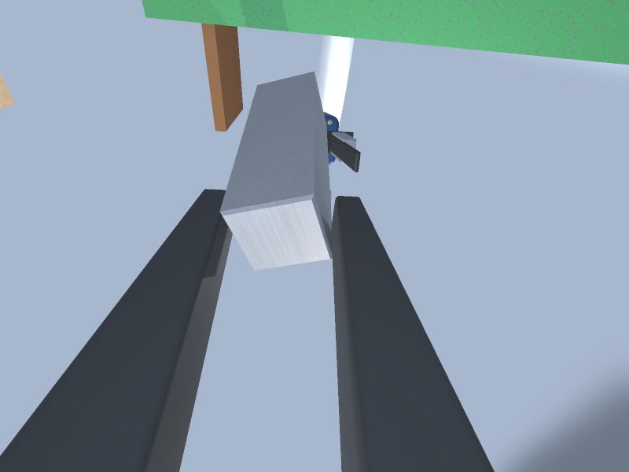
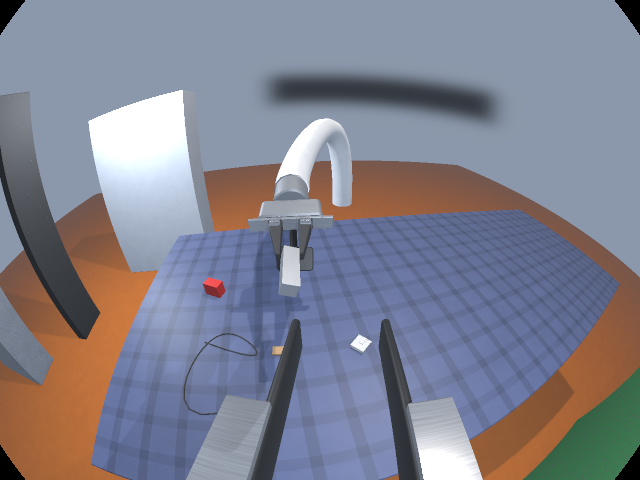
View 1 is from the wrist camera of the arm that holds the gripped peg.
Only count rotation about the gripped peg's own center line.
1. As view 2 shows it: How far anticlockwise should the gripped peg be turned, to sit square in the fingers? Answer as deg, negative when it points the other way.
17.0

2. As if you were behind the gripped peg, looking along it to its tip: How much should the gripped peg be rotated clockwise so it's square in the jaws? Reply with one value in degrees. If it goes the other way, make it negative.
17.0

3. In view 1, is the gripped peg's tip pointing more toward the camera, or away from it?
away

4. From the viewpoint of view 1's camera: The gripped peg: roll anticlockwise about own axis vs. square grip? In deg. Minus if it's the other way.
17.0

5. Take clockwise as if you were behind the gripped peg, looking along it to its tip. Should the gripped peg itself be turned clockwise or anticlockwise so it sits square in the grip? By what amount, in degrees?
clockwise, 17.0°
